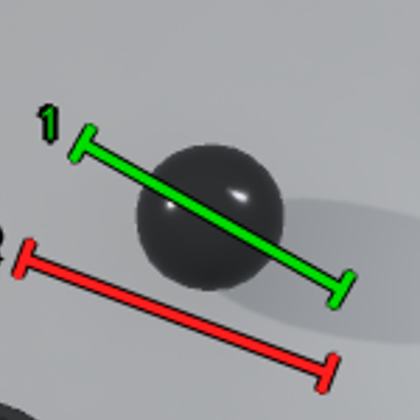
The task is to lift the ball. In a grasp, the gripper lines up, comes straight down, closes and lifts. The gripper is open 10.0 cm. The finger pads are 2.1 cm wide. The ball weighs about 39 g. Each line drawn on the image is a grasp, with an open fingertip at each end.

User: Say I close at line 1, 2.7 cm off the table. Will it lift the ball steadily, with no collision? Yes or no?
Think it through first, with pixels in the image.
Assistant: Open fingertips: (82, 143) and (341, 289)
Way in: clear.
The fingers overlap it by 2.2 cm from their tips.
Width at the pads: 4.8 cm
Once gripped, the pads press on it about 10° from head-on.
Weight: about 39 g
Center of mass: (209, 217), 0.1 cm horizontally from the middle of where it's gripped
The pads can hold that.
Answer: Yes
